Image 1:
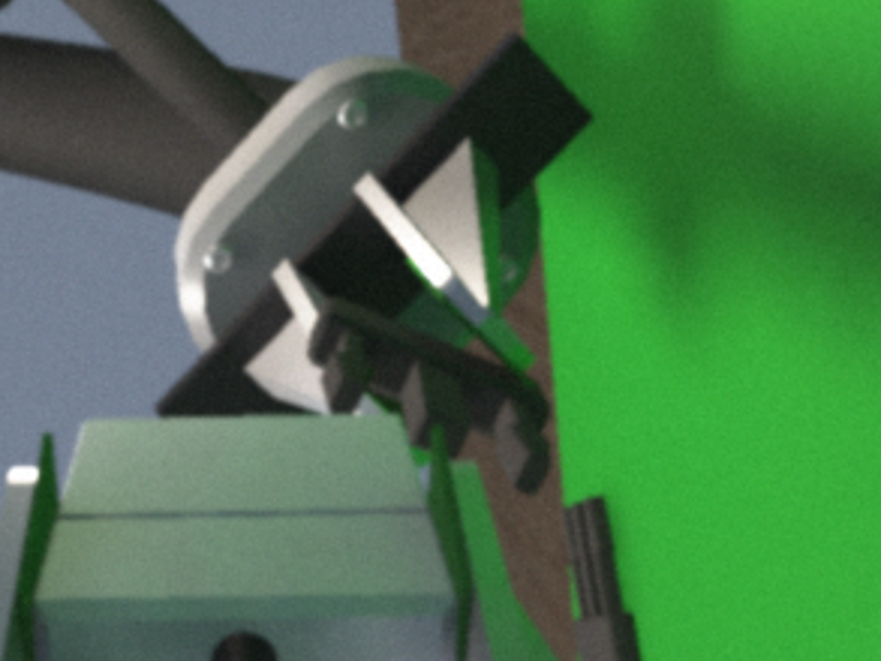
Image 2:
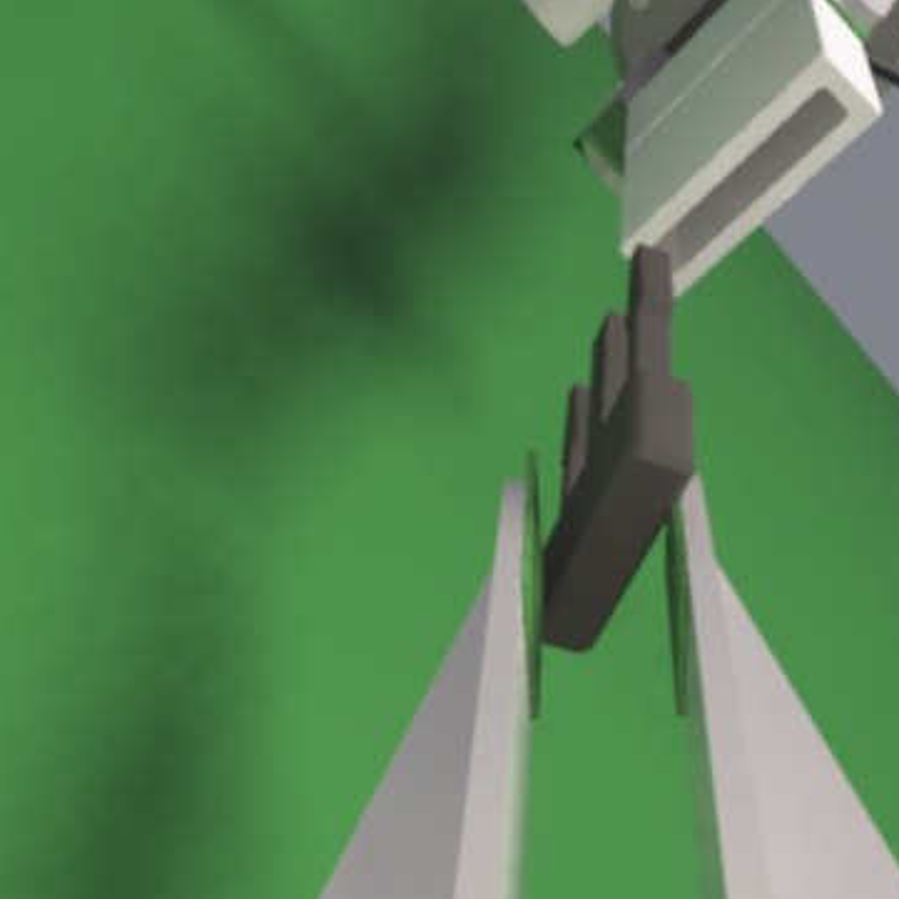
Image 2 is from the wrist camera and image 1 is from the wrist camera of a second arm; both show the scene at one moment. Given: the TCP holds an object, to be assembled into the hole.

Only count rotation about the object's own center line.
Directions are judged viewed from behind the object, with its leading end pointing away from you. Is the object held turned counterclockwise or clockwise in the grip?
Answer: Clockwise
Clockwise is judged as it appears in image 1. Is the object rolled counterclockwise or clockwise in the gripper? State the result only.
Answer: Counterclockwise
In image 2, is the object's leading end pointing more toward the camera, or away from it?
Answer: Away
